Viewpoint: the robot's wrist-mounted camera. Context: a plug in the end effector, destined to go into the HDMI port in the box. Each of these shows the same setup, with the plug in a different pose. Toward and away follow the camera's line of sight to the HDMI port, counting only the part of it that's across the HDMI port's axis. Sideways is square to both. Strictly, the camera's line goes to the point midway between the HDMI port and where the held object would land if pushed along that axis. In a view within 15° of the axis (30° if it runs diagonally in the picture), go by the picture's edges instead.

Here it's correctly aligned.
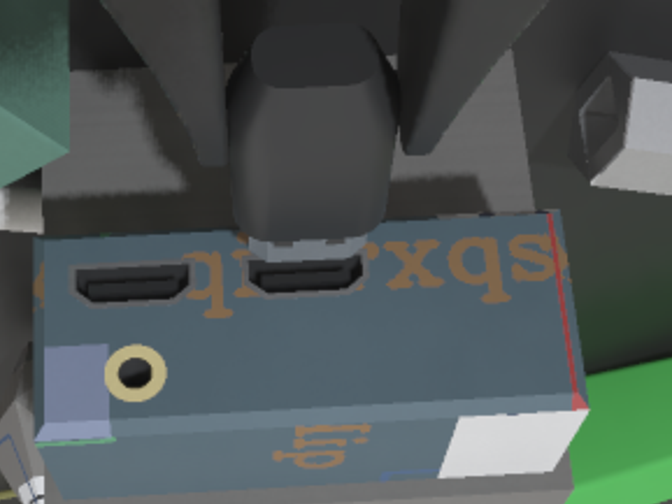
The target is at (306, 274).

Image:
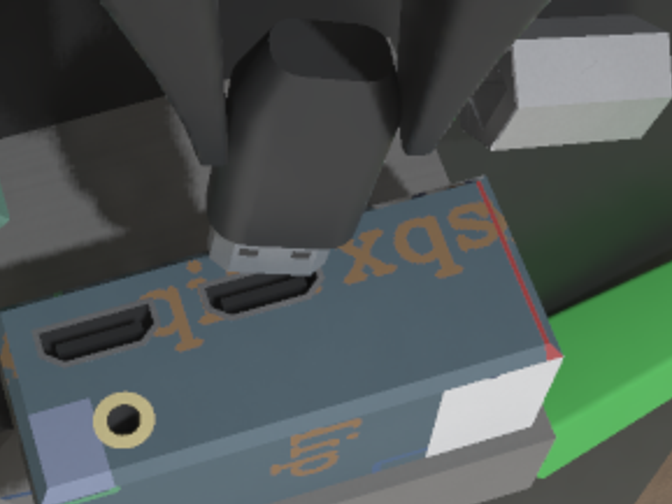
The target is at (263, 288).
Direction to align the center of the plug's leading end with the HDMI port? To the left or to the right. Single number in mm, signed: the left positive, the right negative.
0.5

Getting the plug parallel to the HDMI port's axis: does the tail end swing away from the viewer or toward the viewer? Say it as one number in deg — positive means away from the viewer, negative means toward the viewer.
-4

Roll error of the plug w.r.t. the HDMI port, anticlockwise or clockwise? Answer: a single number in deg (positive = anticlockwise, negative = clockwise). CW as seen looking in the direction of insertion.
-13

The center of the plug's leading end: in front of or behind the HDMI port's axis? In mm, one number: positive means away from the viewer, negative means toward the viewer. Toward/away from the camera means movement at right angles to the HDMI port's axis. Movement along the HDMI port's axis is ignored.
-1.9

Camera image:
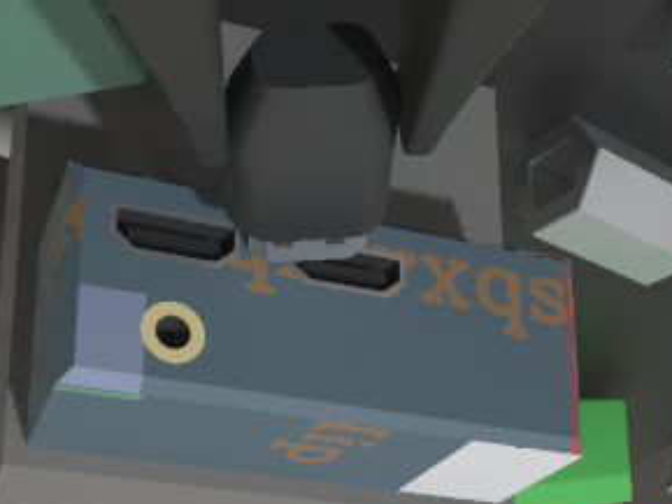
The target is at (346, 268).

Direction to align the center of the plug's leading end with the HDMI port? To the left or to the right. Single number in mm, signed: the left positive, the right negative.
-5.5

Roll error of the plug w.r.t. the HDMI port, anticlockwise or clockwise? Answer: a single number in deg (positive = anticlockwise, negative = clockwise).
4

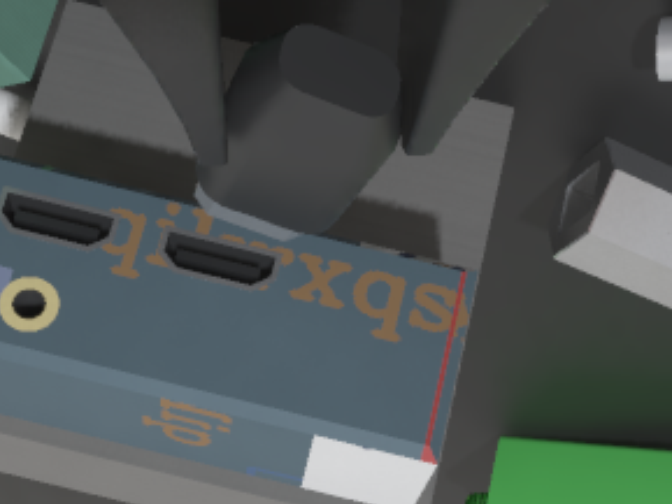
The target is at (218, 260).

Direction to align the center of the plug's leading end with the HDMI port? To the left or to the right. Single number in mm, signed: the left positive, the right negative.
3.7

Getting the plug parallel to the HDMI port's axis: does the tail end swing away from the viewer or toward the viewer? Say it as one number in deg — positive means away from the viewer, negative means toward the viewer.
7

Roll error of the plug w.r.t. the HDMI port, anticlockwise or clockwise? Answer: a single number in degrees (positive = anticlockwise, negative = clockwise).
1

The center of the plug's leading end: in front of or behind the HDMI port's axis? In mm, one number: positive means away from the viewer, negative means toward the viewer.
-0.4

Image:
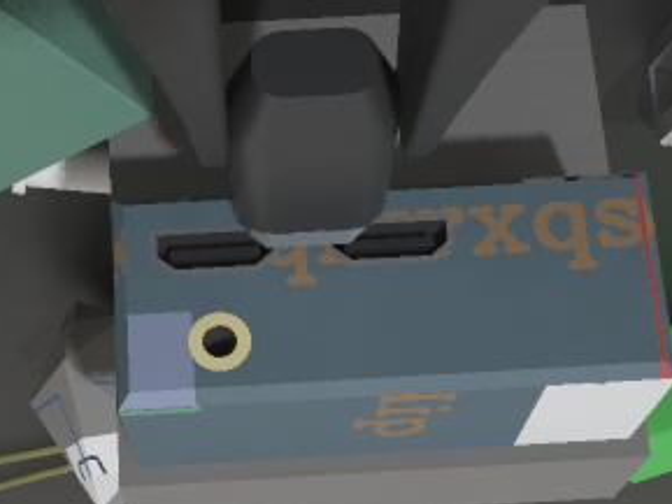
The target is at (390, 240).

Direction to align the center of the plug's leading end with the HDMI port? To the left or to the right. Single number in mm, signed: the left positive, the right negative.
-10.2

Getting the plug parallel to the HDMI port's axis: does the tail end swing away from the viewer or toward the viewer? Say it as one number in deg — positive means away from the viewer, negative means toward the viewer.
2

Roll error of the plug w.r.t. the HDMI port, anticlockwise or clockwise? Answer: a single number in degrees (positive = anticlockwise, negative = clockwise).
0

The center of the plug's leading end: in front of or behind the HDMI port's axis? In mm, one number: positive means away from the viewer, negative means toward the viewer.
-2.0

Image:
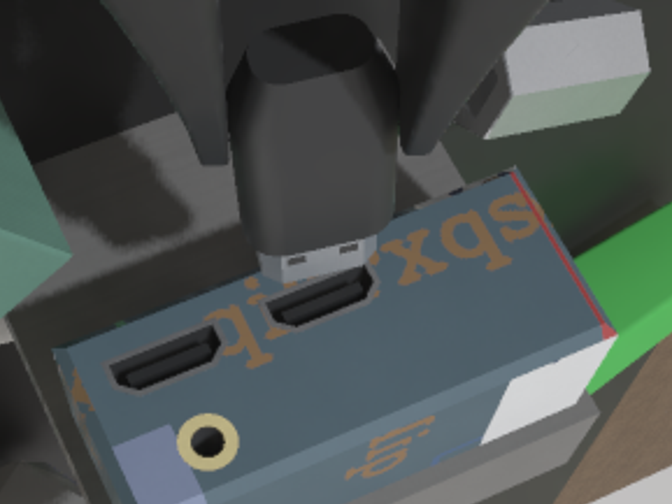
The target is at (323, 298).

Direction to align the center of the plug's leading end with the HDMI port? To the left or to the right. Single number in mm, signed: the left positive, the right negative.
-1.1

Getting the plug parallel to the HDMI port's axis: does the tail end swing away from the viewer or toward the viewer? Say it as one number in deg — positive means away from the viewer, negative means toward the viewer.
-3

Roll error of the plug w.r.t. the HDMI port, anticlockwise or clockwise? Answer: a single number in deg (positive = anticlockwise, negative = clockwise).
-12

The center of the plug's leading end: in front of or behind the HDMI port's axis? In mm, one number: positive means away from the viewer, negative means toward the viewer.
-1.9

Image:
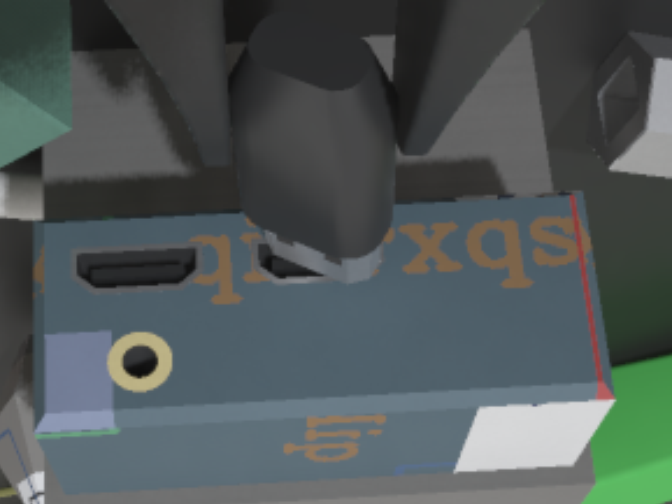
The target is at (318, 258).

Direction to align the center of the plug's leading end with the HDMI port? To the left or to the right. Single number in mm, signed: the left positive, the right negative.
0.0

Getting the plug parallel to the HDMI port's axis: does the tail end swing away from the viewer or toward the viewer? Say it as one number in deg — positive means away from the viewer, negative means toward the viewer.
-3

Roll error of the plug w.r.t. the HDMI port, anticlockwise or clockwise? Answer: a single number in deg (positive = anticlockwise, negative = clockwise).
-31

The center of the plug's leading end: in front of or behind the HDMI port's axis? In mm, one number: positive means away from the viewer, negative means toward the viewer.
0.0

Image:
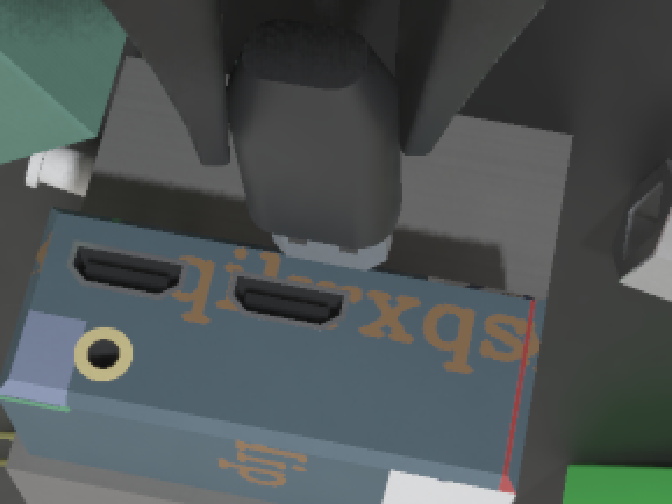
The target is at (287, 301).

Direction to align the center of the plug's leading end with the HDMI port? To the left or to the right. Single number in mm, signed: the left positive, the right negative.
5.1

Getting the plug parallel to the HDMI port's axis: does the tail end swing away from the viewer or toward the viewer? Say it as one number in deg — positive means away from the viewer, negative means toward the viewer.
-1

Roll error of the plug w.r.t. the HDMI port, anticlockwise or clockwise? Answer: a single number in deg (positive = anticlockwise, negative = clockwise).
-4

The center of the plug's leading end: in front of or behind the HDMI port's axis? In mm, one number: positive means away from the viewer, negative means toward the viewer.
-0.4
